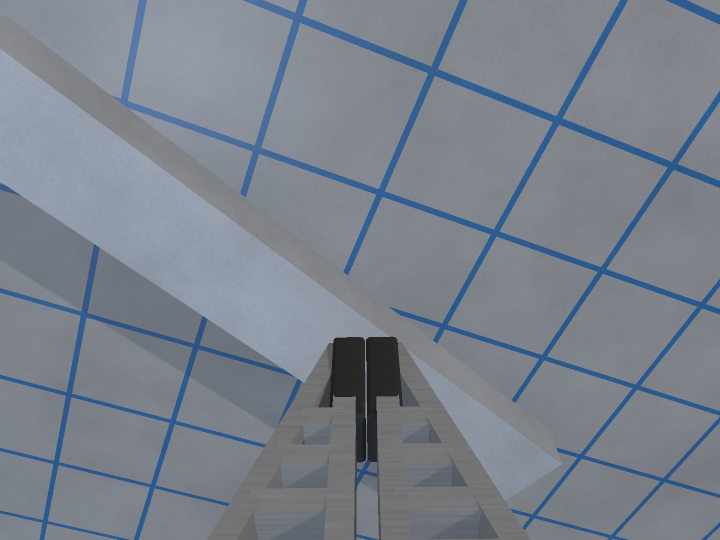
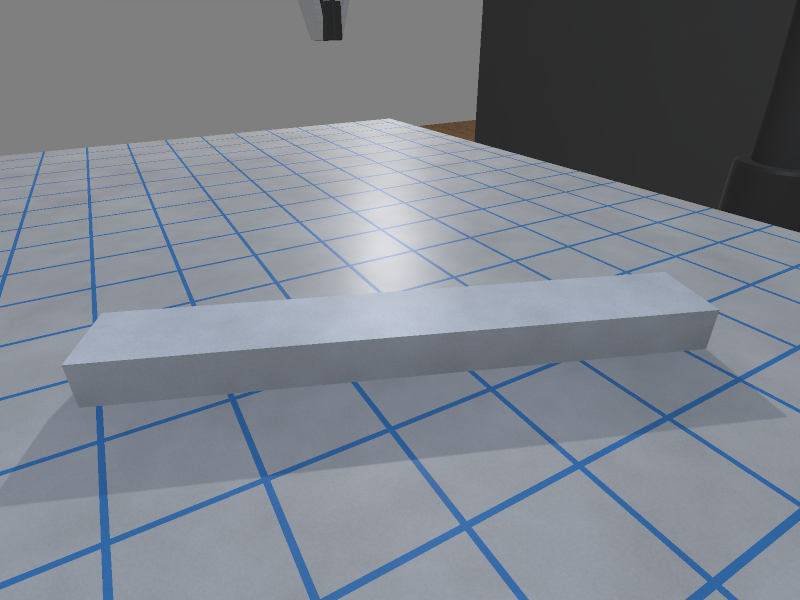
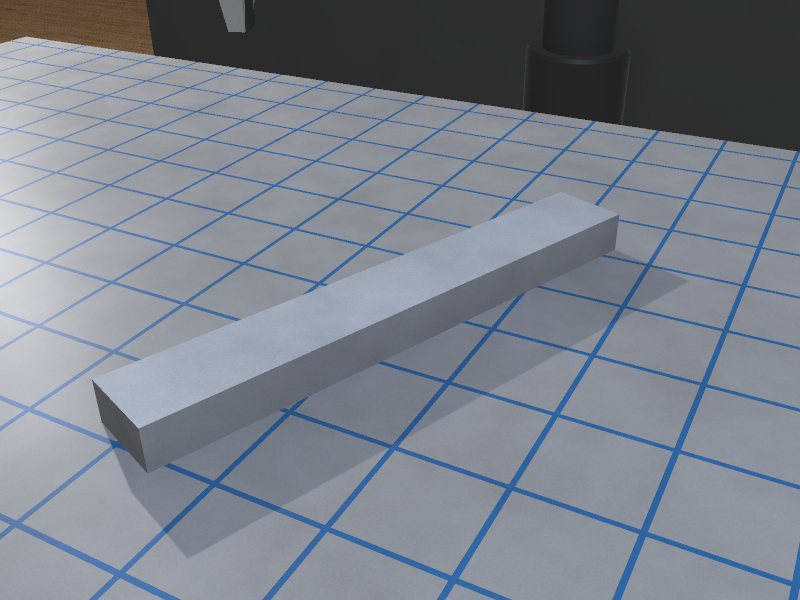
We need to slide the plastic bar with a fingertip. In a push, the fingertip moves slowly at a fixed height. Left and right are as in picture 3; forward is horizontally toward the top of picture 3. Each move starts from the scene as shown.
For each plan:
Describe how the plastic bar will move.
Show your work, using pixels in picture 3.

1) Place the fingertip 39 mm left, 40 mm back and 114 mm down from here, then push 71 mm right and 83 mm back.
Center of mass: (397, 303)
Path: (166, 306) to (304, 418)
Looking along the push, its line passes 83 mm right of the center of mass.
Pushing on the right turns it counterclockwise.
Answer: It slides, and turns counterclockwise by about 25° (seen from above).

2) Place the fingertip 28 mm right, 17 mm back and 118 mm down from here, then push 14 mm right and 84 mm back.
Center of mass: (397, 303)
Path: (318, 287) to (336, 391)
Looking along the push, its line passes 34 mm right of the center of mass.
Pushing on the right turns it counterclockwise.
Answer: It slides, and turns counterclockwise by about 25° (seen from above).

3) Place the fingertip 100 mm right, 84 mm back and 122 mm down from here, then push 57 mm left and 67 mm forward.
Center of mass: (397, 303)
Path: (479, 373) to (350, 294)
Looking along the push, its line passes 5 mm left of the center of mass.
Pushing on the left turns it clockwise.
Answer: It slides, and turns clockwise by about 15° (seen from above).

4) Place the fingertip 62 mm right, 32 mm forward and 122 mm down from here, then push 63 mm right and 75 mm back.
Center of mass: (397, 303)
Path: (391, 248) to (529, 321)
Looking along the push, its line passes 41 mm left of the center of mass.
Pushing on the left turns it clockwise.
Answer: It slides, and turns clockwise by about 30° (seen from above).

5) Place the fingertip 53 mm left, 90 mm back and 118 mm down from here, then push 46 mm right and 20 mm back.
Center of mass: (397, 303)
Path: (104, 377) to (207, 405)
Looking along the push, its line passes 98 mm right of the center of mass.
Pushing on the right turns it counterclockwise.
Answer: It slides, and turns counterclockwise by about 15° (seen from above).

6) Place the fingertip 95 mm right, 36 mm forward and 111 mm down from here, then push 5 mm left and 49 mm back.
Center of mass: (397, 303)
Path: (452, 226) to (446, 270)
Looking along the push, its line passes 21 mm left of the center of mass.
Pushing on the left turns it clockwise.
Answer: It slides, and turns clockwise by about 10° (seen from above).

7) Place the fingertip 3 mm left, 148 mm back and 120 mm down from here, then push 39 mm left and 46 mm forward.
Center of mass: (397, 303)
Path: (201, 477) to (125, 399)
Looking along the push, its line passes 125 mm left of the center of mass.
Pushing on the left turns it clockwise.
Answer: It slides, and turns clockwise by about 15° (seen from above).

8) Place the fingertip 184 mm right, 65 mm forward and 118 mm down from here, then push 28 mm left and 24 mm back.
Center of mass: (397, 303)
Path: (609, 212) to (565, 231)
The line of the push goes through the center of mass.
That leaves almost no lever to turn it.
Answer: It slides along with almost no turn.
